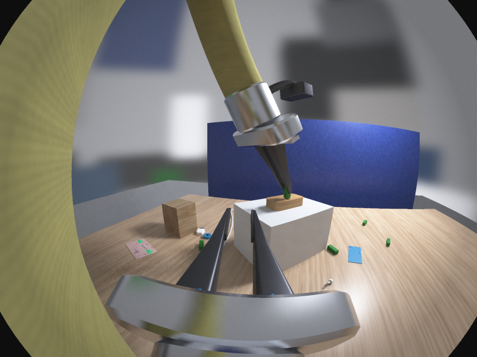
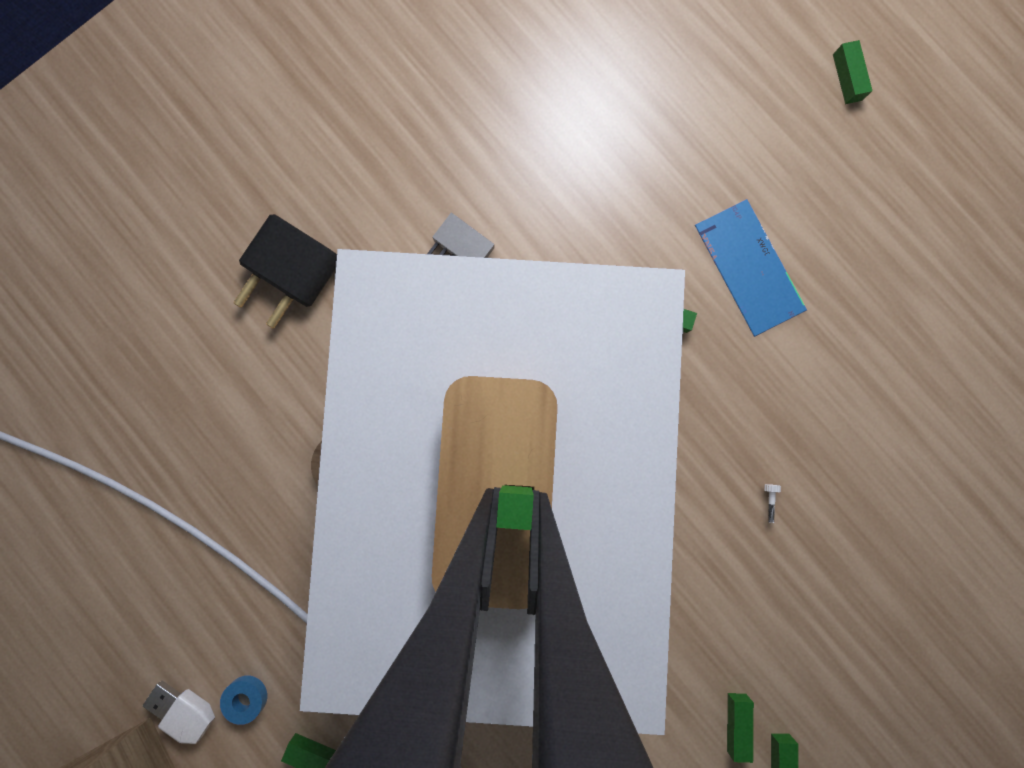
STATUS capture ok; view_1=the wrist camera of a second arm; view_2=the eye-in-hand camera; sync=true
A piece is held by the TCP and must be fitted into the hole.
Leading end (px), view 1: (286, 197)
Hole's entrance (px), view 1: (287, 198)
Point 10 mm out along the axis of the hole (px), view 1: (287, 193)
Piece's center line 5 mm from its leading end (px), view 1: (287, 194)
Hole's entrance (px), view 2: (518, 500)
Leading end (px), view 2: (515, 501)
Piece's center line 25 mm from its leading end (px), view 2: (515, 510)
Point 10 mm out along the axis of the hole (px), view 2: (518, 505)
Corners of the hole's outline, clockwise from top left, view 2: (504, 484), (534, 486), (532, 517), (502, 515)
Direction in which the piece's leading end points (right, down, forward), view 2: [0.01, 0.10, 0.99]
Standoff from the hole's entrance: 1.9 mm
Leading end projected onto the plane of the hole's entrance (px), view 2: (515, 500)
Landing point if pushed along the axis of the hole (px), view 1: (286, 198)
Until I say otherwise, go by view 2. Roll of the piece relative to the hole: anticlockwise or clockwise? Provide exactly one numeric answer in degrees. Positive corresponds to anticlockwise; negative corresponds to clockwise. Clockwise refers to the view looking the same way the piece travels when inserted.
-0.8
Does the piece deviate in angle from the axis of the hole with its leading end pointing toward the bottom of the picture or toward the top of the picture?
Down
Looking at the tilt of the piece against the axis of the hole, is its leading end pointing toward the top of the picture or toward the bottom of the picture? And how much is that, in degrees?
Down, 2.2°
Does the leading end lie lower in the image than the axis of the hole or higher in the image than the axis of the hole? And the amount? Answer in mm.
Higher, 0.1 mm
